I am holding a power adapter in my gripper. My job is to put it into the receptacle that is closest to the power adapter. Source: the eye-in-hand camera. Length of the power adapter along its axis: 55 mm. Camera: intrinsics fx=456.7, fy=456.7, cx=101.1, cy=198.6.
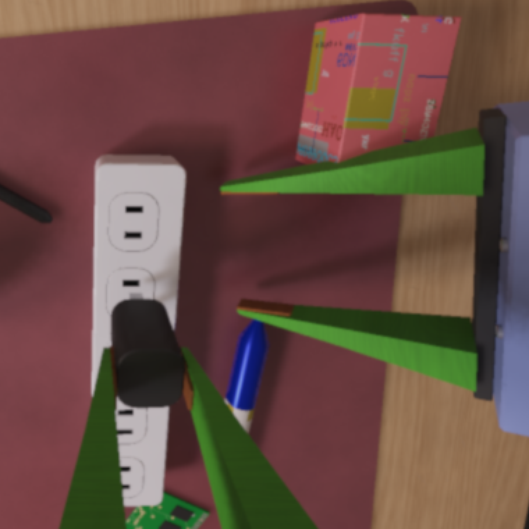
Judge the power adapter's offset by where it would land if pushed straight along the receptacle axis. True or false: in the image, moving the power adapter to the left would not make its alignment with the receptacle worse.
True
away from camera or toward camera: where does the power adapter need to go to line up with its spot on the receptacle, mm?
toward camera, 2.9 mm
